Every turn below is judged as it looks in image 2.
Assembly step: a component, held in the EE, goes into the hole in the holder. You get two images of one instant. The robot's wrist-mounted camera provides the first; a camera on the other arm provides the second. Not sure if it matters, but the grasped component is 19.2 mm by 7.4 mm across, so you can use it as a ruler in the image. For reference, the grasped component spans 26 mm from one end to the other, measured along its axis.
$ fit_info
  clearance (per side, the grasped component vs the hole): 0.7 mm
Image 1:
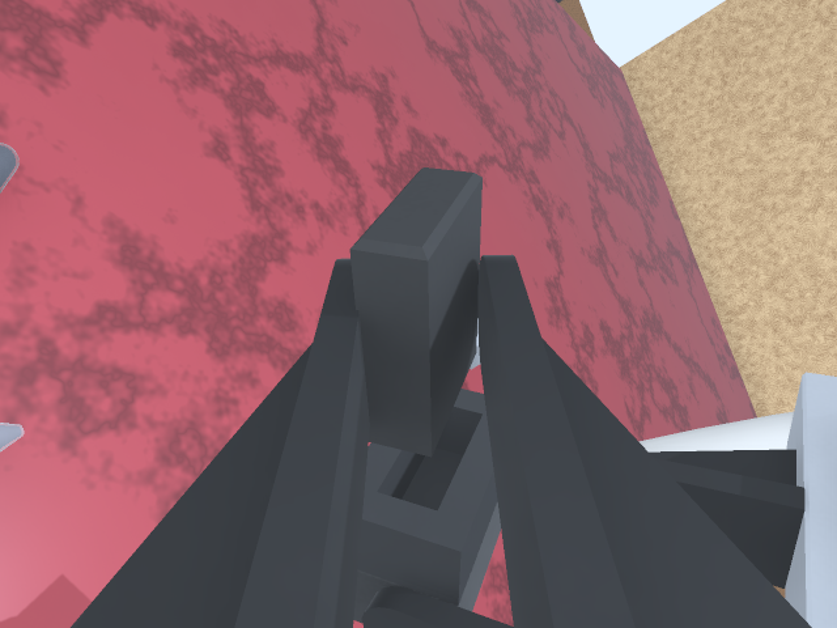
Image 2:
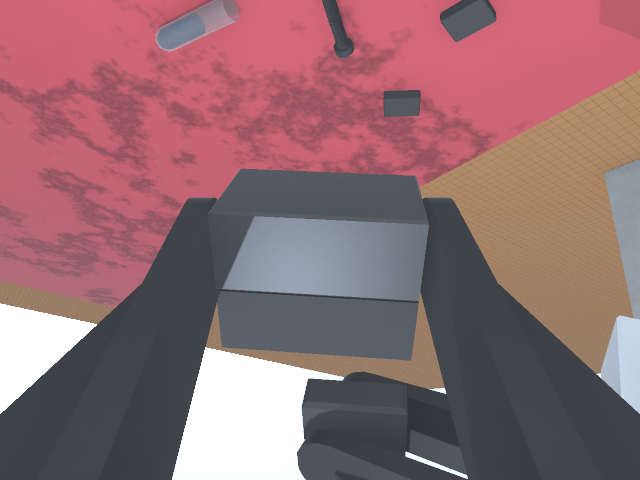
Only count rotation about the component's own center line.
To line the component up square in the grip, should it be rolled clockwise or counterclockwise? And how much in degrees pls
Clockwise, 19°

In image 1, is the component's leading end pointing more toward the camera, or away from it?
Away
